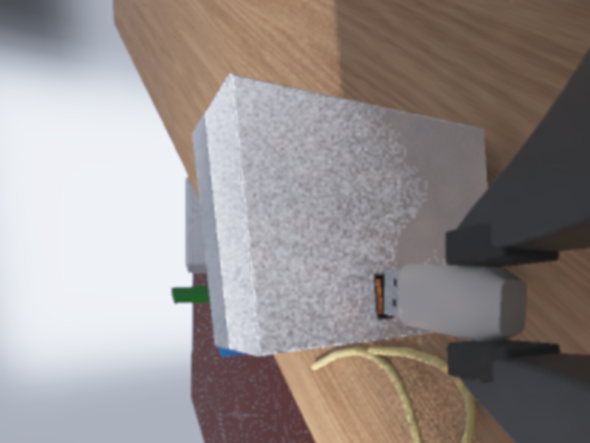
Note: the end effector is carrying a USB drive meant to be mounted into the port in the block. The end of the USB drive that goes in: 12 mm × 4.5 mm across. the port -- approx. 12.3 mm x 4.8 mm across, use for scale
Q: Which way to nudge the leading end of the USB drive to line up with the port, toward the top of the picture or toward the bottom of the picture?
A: down
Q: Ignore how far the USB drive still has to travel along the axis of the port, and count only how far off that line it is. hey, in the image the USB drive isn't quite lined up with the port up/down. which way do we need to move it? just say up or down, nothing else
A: down
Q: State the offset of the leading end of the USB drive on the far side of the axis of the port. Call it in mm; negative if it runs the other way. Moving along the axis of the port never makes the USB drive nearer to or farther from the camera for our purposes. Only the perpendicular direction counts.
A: -0.4
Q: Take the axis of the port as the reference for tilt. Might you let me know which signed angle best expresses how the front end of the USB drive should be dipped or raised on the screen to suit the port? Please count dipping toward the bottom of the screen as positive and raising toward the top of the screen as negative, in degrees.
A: +6°
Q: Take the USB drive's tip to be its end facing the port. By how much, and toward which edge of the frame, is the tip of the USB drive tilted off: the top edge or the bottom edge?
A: 6° toward the top edge
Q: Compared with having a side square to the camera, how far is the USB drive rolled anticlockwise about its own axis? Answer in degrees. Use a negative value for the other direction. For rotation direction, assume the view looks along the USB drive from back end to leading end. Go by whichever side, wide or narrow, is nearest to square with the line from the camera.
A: 6
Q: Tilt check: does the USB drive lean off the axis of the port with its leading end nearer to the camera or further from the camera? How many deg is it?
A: 0°
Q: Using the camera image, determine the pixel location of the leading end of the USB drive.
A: (391, 291)
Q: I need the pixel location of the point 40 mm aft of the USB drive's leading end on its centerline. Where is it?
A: (487, 304)
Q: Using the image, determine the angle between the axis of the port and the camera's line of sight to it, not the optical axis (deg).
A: 28°
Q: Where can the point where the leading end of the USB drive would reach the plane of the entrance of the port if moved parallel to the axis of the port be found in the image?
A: (382, 292)
